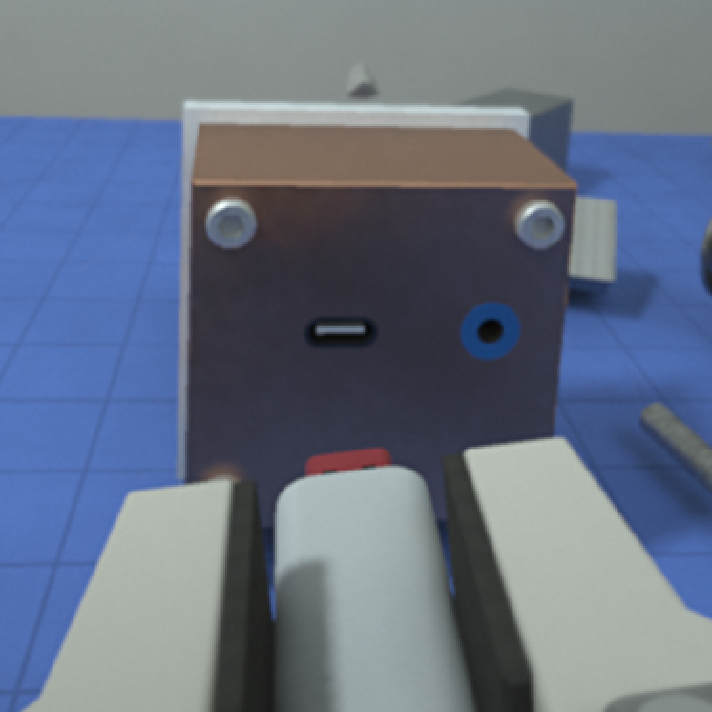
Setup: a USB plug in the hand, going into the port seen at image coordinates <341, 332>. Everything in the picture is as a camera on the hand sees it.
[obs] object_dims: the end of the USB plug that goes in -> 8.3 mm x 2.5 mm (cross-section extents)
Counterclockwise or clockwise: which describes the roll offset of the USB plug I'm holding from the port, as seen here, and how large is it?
Counterclockwise, 8°.

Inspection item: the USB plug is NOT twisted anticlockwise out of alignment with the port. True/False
False

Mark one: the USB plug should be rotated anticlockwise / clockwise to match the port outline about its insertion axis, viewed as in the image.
clockwise

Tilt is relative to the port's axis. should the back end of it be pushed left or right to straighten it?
right

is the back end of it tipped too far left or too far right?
left

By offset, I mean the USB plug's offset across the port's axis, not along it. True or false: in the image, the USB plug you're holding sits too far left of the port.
True

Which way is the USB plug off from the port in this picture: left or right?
left

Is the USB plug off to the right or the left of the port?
It's off to the left.

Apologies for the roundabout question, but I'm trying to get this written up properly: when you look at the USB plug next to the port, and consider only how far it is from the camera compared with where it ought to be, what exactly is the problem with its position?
It's too close to the camera

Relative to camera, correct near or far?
Far

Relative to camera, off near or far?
Near
